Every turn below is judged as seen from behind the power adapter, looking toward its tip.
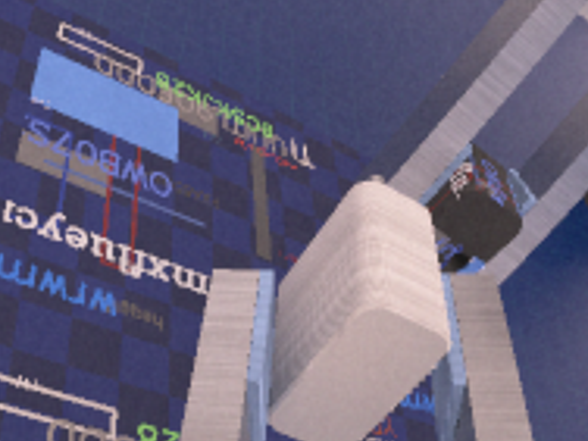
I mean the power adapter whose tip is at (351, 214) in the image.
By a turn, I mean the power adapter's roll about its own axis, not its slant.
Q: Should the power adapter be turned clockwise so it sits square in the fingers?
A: No

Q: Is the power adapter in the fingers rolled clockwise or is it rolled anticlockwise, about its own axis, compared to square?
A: Clockwise
